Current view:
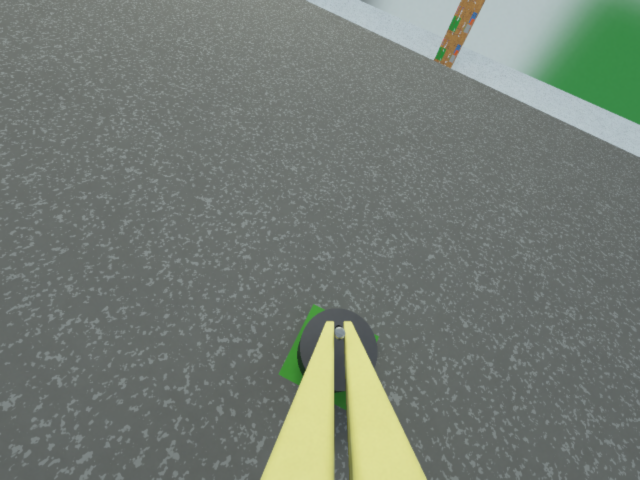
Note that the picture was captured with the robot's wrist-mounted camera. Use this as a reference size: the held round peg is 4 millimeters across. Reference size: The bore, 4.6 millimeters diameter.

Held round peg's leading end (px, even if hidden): (338,336)
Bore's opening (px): (338,329)
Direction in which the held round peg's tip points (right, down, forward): [0.04, 0.33, 0.94]
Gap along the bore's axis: 7.5 mm
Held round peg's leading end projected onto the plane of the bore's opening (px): (335,339)

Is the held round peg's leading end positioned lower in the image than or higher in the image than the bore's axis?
Lower

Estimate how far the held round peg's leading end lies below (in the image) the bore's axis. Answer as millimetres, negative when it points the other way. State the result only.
5.9

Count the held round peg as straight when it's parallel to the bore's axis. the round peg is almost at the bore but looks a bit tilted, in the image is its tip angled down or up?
its tip is angled up.

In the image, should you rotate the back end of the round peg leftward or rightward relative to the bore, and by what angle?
Rightward, 10°

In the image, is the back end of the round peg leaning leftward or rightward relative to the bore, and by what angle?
Leftward, 10°
